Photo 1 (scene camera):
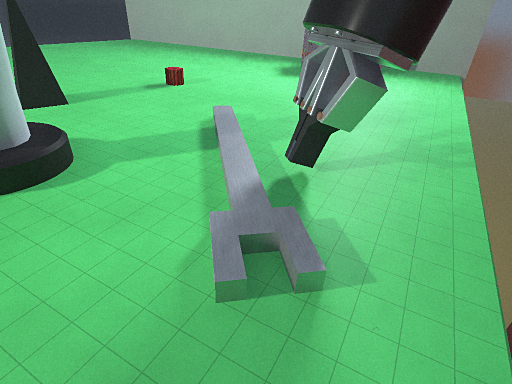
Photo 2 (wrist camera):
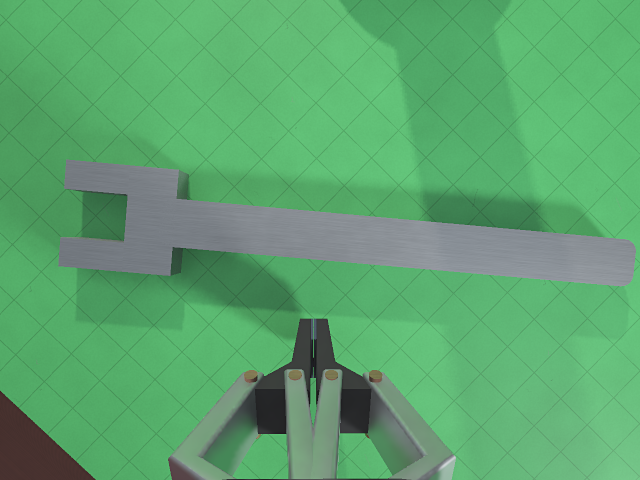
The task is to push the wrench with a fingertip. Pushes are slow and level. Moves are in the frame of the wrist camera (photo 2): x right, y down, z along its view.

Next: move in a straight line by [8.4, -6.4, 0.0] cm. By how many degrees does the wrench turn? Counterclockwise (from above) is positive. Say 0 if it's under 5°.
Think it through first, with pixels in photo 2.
The push goes from [313, 337] to [497, 197].
In photo 2, it goes mostly right.
The center of mass is at [325, 236].
The push's line passes below the center of mass.
Pushing right, below the center of mass, turns it counterclockwise.
Answer: 17
